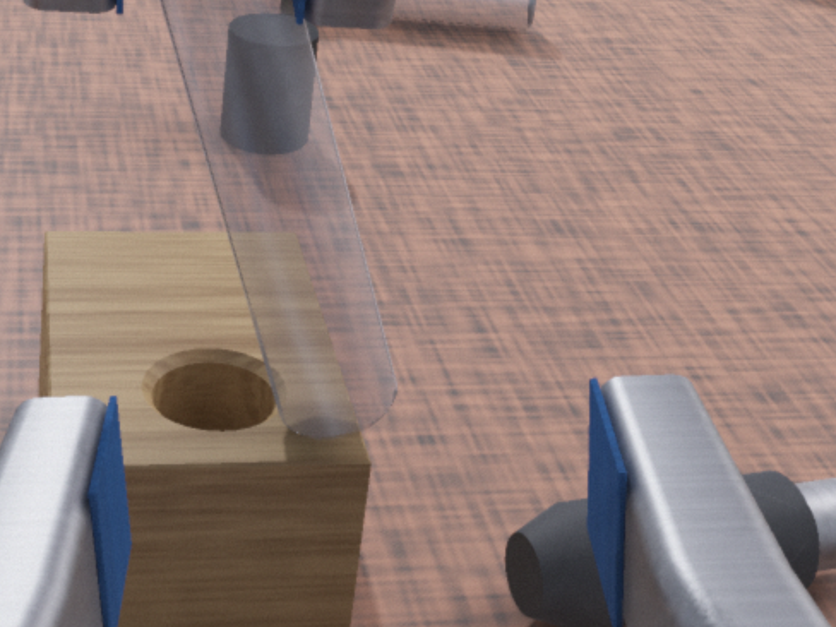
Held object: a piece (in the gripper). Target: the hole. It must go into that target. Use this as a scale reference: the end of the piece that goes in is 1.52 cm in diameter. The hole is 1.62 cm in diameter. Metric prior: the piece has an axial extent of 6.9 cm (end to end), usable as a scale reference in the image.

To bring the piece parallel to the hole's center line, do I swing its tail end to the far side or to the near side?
far side
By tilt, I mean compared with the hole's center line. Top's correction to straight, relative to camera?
2° away from the camera.
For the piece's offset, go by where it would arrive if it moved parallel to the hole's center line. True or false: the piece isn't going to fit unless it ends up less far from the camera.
False
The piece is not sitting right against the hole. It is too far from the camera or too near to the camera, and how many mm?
Too near to the camera, by 6.5 mm.
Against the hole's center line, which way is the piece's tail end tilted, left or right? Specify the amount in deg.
left, 19°
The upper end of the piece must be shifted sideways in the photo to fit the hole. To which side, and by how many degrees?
Right, 19°
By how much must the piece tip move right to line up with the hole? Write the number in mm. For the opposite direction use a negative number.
-16.0
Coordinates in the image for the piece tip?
(339, 404)
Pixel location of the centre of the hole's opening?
(214, 388)
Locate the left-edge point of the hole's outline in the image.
(152, 381)
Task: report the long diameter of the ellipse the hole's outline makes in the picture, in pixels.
125 px
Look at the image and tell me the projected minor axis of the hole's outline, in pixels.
70 px
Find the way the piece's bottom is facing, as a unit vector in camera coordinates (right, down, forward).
[0.23, 0.90, 0.37]
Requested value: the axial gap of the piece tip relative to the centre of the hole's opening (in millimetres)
3.8 mm
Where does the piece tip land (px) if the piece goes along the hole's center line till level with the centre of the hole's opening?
(336, 429)
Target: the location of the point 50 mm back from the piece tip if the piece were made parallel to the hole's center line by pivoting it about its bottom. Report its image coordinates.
(384, 31)
